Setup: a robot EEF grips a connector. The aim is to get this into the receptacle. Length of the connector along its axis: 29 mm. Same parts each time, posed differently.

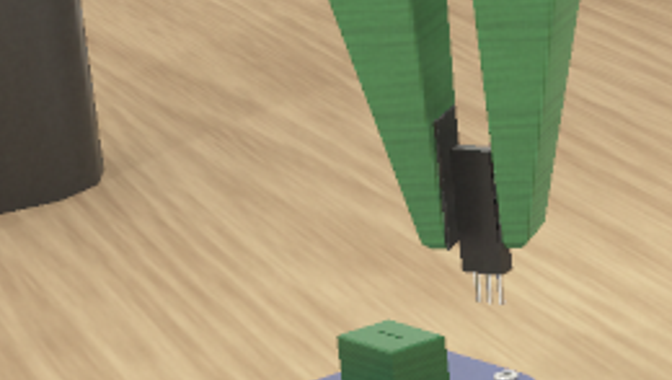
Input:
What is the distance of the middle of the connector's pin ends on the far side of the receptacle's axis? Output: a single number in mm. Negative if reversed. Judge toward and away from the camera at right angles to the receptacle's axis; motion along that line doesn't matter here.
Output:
+2.7
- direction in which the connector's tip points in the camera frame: [0.08, 0.95, 0.31]

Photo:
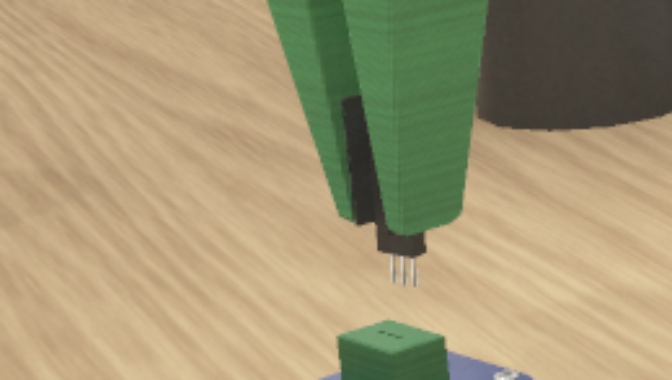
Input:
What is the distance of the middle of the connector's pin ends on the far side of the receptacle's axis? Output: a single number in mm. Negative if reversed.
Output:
+8.1
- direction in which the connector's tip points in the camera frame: [0.05, 0.94, 0.34]

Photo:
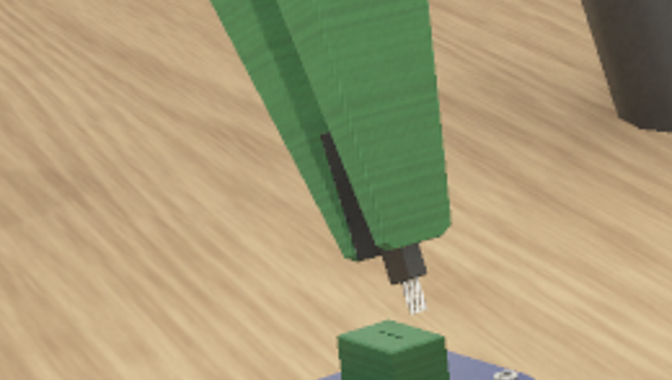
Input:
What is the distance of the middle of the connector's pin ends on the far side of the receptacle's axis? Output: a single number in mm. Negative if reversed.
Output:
-3.4
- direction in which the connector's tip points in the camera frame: [0.29, 0.96, 0.04]

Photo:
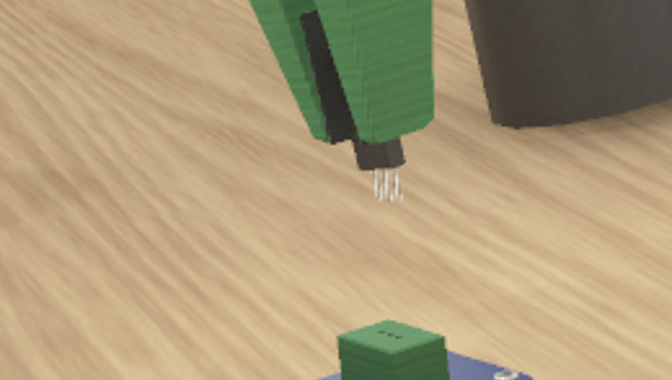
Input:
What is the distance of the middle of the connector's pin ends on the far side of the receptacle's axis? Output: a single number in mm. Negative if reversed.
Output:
+1.9
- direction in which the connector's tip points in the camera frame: [0.20, 0.95, 0.25]

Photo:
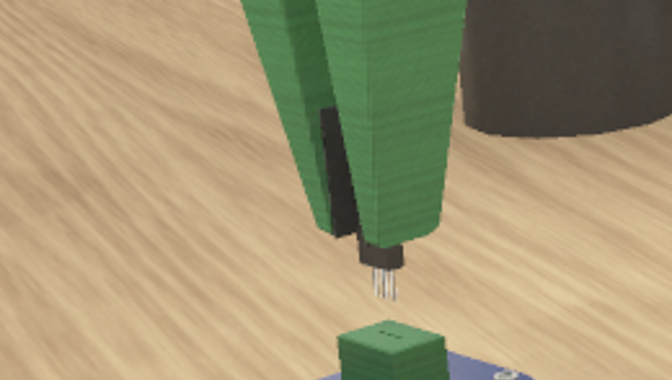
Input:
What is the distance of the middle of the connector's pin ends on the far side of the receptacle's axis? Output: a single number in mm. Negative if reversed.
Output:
0.0
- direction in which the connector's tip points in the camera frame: [0.08, 0.95, 0.31]

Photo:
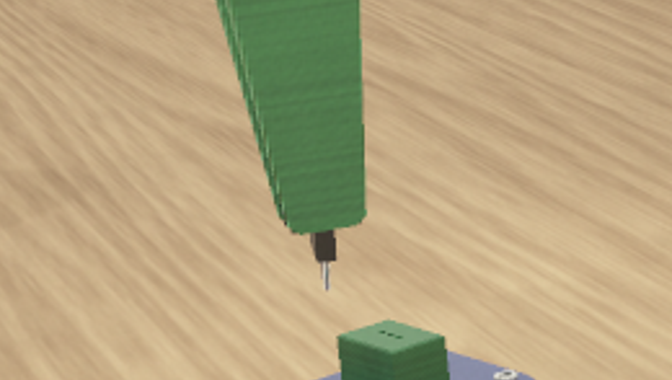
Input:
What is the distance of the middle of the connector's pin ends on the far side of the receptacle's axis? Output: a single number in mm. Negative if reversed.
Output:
+2.9
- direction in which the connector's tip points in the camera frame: [0.01, 0.89, 0.45]

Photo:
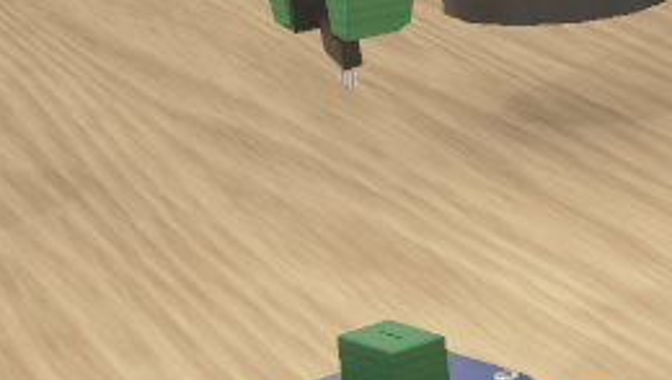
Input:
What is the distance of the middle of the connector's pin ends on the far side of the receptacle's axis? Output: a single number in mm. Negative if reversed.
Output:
-1.9
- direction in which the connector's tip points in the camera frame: [0.10, 0.81, 0.58]

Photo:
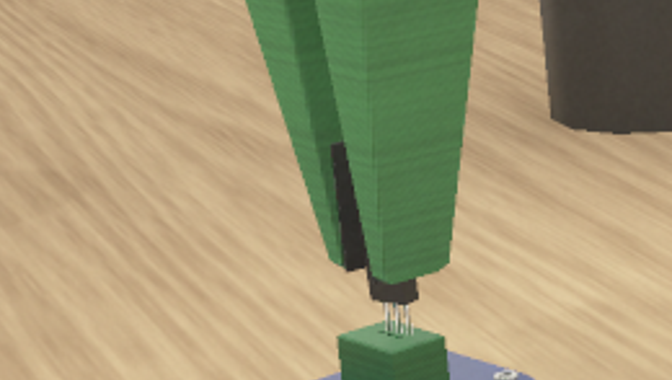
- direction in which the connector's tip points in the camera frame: [0.12, 0.94, 0.31]
